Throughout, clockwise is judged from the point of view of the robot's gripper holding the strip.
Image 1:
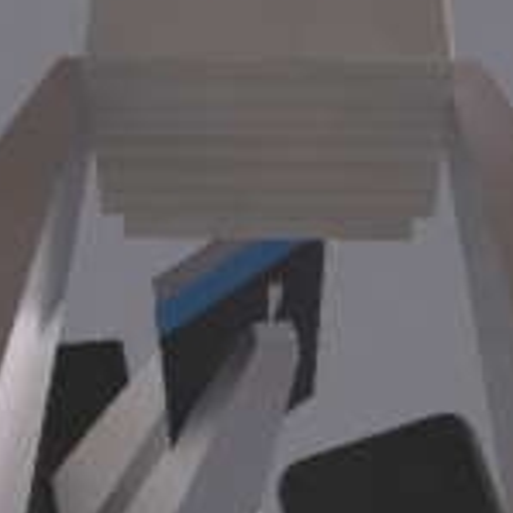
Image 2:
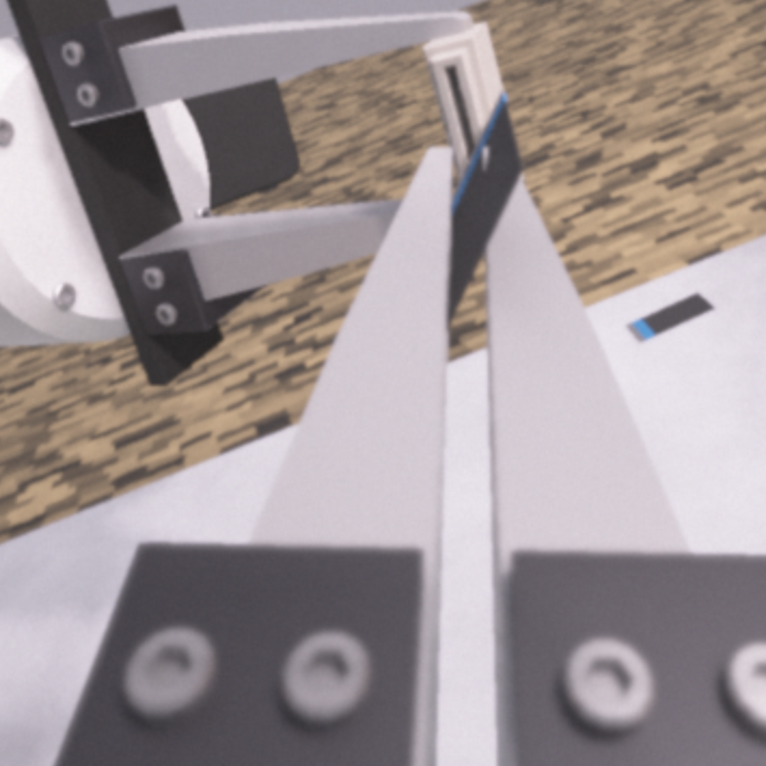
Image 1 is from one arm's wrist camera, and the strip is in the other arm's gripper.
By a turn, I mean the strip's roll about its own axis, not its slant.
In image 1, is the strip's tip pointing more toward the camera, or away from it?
toward
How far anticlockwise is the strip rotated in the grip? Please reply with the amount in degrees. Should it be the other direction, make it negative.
-24
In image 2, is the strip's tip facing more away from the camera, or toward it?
away
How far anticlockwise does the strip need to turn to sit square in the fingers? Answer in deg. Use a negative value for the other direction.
24
